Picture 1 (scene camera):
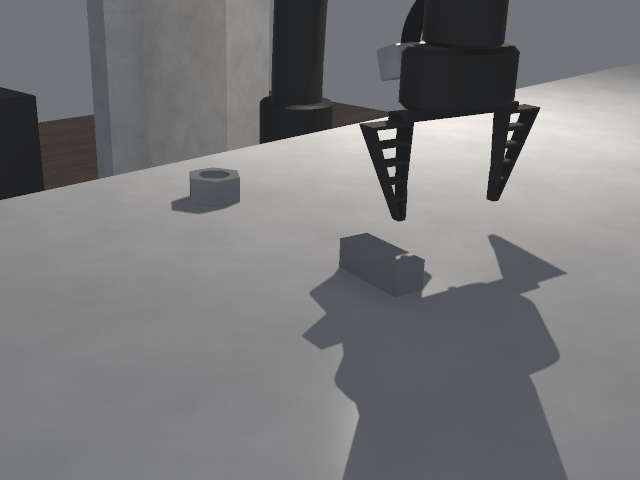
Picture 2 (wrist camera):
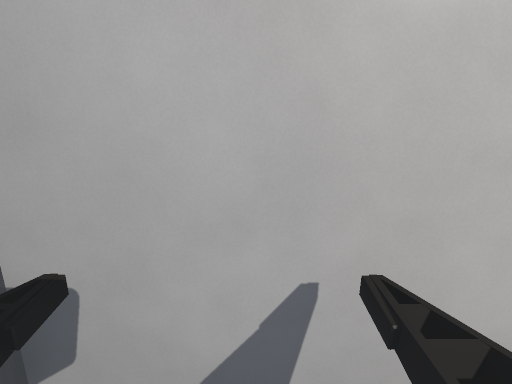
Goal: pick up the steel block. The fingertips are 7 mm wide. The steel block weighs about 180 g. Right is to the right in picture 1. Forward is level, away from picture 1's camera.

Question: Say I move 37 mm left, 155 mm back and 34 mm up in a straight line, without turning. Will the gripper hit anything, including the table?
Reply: No.
